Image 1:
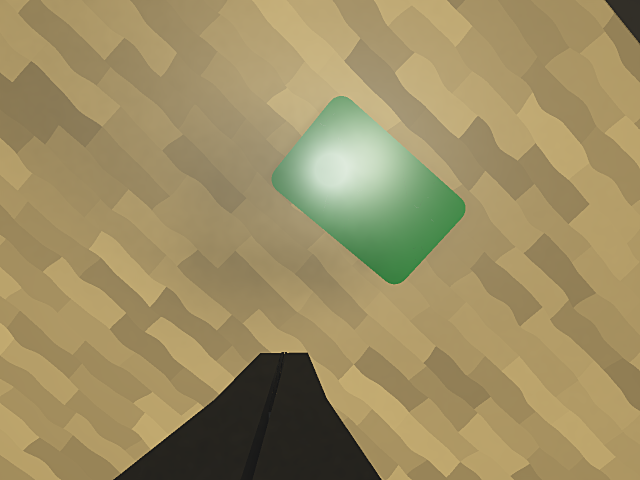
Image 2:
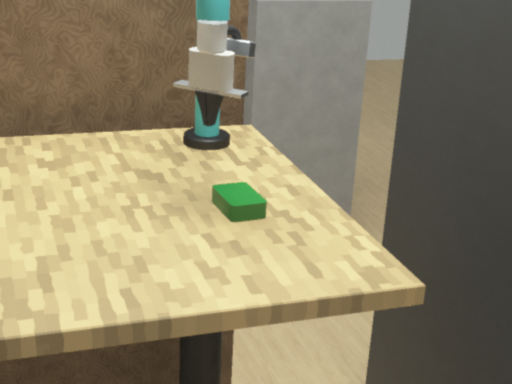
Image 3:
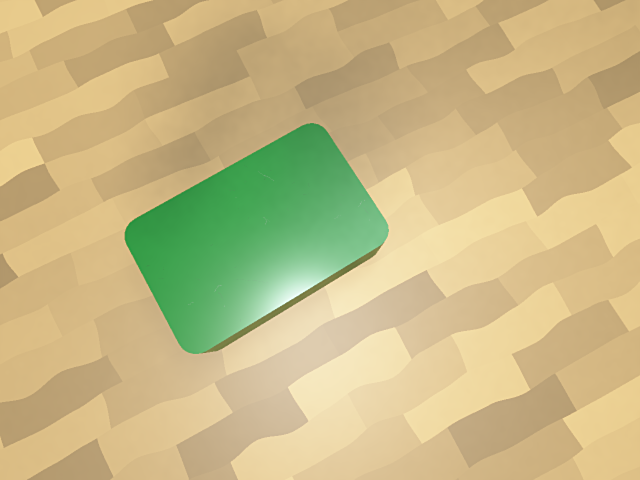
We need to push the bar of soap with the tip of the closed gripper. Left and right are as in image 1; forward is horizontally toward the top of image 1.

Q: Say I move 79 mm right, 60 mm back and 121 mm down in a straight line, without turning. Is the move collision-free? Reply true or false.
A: true
